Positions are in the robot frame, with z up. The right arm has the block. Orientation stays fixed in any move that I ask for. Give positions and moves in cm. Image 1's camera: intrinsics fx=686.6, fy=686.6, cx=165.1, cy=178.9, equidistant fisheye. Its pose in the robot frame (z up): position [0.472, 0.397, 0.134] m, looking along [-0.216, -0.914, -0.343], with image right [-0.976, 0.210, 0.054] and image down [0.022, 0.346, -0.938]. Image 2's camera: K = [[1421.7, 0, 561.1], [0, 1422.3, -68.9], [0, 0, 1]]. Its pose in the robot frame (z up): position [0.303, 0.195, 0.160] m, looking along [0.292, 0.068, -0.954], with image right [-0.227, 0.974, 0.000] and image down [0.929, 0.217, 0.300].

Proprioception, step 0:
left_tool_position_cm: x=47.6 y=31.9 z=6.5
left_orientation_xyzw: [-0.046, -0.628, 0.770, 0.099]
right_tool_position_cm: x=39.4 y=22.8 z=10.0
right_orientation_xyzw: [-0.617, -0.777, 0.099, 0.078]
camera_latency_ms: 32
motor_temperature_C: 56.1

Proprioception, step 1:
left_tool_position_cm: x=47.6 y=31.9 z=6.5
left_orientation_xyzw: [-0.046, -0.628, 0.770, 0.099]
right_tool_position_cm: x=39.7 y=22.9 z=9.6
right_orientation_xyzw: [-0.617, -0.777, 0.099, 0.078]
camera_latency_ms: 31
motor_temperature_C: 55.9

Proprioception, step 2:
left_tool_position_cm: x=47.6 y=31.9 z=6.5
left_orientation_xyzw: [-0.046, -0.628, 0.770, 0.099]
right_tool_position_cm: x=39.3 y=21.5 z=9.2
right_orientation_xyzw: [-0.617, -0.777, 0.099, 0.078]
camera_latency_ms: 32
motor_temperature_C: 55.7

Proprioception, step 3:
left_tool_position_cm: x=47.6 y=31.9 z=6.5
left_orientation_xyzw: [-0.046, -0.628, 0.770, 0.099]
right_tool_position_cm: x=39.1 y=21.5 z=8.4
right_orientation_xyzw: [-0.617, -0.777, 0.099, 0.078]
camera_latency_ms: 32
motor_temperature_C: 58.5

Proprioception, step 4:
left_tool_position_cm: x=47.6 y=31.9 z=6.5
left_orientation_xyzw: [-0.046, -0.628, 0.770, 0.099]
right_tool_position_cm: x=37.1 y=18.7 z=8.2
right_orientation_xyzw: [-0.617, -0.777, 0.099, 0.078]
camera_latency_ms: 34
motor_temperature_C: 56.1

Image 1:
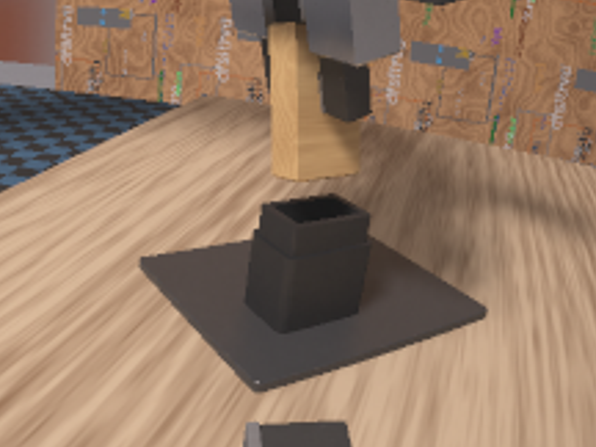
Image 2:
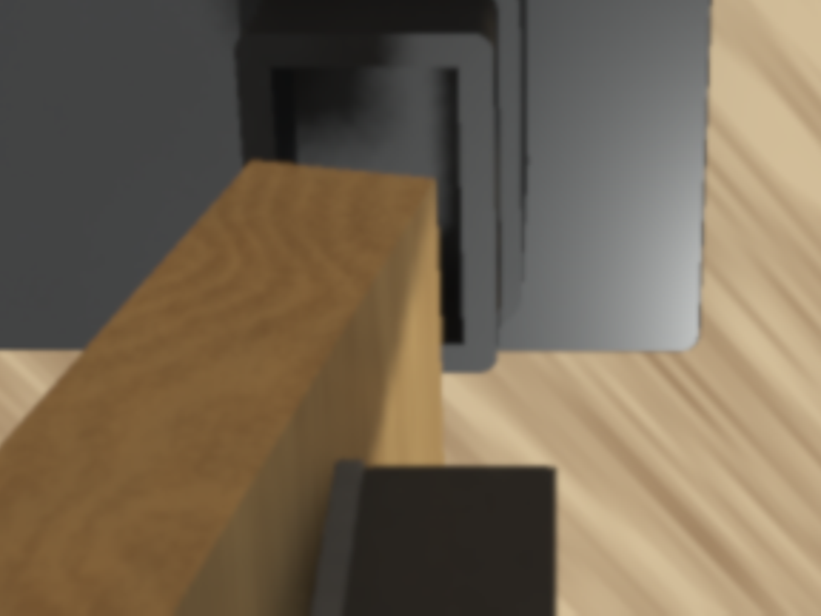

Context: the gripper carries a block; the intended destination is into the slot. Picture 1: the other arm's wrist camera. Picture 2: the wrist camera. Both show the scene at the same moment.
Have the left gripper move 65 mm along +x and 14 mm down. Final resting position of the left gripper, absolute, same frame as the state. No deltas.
x=54.1 y=31.9 z=5.1
